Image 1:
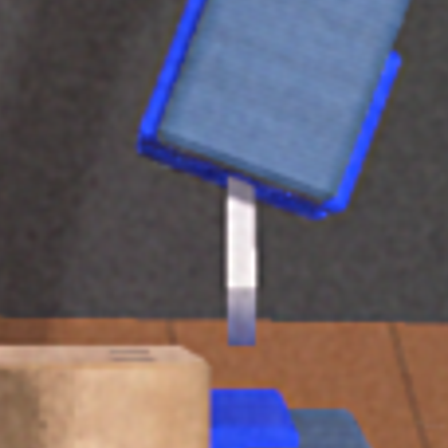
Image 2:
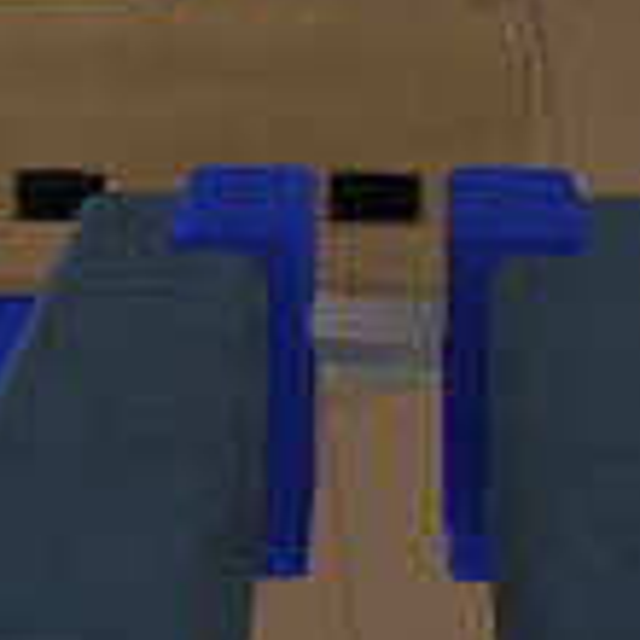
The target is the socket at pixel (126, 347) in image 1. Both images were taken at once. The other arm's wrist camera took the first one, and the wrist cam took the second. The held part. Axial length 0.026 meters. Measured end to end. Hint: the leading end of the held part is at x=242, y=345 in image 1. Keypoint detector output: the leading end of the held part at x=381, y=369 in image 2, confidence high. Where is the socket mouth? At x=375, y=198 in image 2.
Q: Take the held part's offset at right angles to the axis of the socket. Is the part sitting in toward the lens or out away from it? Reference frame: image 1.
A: out

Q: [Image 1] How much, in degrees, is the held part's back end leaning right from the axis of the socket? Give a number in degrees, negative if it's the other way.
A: 0
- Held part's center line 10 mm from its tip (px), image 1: x=241, y=233
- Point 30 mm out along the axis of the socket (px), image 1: x=126, y=11
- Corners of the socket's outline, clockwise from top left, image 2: x=330, y=172, x=420, y=173, x=420, y=224, x=329, y=223
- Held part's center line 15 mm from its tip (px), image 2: x=379, y=343
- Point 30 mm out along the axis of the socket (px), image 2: x=369, y=113
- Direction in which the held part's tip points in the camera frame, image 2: [0.03, 0.25, 0.97]
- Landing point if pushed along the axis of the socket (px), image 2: x=381, y=370
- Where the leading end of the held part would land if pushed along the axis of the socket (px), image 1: x=242, y=347

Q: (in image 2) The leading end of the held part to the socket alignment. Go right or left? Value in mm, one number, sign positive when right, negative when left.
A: 0

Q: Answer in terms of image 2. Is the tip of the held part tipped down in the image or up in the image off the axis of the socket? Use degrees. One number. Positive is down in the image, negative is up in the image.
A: 0
